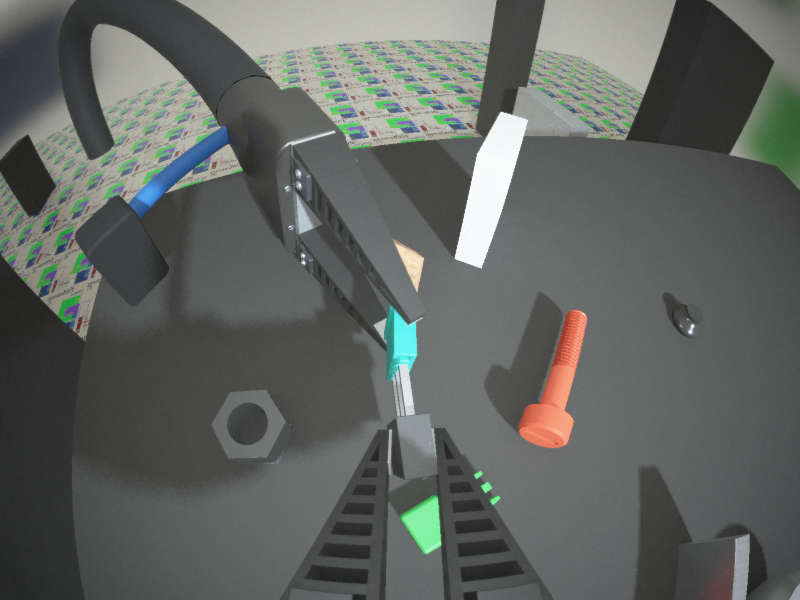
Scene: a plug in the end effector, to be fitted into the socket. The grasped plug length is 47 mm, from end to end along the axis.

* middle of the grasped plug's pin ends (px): (398, 372)
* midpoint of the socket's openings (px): (400, 369)
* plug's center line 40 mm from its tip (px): (411, 459)
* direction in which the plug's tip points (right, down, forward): [-0.13, -0.90, 0.41]
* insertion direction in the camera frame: [-0.01, -0.84, 0.54]
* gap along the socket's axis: 2.3 mm
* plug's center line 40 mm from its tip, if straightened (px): (399, 460)
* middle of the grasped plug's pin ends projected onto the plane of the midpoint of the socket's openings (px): (398, 367)
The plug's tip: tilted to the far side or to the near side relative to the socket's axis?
near side
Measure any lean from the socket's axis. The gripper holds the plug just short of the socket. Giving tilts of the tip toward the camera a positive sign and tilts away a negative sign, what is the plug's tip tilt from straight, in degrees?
+8°
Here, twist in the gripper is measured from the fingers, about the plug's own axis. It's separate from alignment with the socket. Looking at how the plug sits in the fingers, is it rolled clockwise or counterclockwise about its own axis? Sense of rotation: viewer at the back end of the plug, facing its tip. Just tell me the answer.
clockwise
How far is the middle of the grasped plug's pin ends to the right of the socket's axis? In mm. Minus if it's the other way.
-0.7
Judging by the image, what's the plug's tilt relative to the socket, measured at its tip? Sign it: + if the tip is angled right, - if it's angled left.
-7°
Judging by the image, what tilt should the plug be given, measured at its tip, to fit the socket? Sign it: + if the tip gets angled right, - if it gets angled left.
7°
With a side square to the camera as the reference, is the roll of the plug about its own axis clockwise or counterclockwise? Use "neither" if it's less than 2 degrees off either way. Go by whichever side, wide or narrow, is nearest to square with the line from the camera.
clockwise
